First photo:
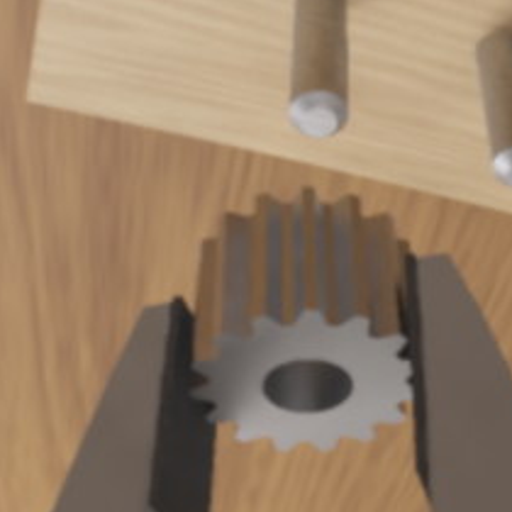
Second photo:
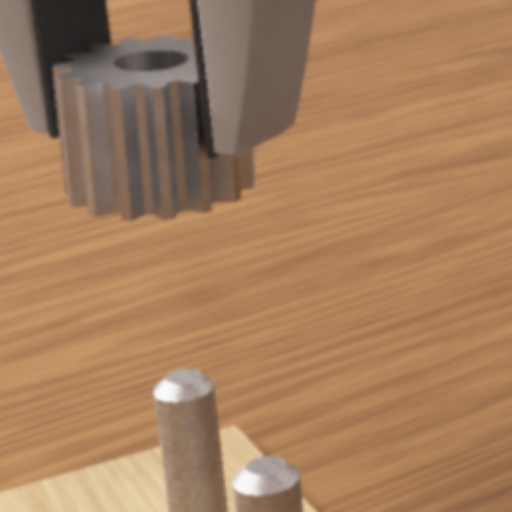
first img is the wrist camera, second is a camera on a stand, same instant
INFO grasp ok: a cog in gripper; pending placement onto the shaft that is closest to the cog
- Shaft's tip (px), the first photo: (318, 122)
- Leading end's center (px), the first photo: (304, 266)
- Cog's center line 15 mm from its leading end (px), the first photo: (307, 363)
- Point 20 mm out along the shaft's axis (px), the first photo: (316, 223)
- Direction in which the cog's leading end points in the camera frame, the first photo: [-0.02, -0.77, 0.63]
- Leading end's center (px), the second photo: (161, 186)
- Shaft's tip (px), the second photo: (183, 376)
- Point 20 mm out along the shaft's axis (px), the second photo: (167, 246)
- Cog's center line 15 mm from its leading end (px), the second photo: (153, 83)
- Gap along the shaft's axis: 28.3 mm
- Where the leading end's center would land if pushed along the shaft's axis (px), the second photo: (182, 371)
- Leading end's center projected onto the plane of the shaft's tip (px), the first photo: (308, 117)

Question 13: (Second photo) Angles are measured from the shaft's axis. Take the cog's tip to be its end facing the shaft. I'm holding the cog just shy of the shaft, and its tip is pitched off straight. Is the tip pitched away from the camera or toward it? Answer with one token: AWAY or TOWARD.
AWAY

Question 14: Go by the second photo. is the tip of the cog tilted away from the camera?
yes

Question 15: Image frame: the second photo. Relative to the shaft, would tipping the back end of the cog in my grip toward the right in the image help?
No

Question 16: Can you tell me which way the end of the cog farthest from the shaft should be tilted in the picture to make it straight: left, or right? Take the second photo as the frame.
Left

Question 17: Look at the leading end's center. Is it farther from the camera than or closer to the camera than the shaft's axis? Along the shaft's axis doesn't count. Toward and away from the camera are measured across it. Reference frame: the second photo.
Farther

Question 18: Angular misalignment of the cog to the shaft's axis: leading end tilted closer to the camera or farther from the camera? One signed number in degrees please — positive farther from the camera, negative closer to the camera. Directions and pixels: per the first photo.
1
